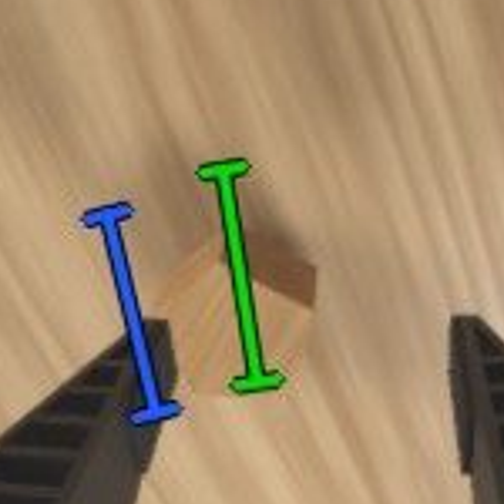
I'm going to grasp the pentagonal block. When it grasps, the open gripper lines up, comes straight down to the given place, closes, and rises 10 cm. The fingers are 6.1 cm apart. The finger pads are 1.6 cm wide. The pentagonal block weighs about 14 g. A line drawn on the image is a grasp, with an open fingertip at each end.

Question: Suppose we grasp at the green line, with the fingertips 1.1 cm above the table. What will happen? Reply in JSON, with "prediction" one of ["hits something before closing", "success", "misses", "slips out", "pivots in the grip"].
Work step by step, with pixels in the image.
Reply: Open fingertips: (223, 169) and (257, 382)
Way in: clear.
The fingers overlap it by 1.0 cm from their tips.
Width at the pads: 3.9 cm
Once gripped, the pads press on it head-on.
Weight: about 14 g
Center of mass: (238, 316), 0.2 cm horizontally from the middle of where it's gripped
The pads can hold that.
Answer: {"prediction": "success"}
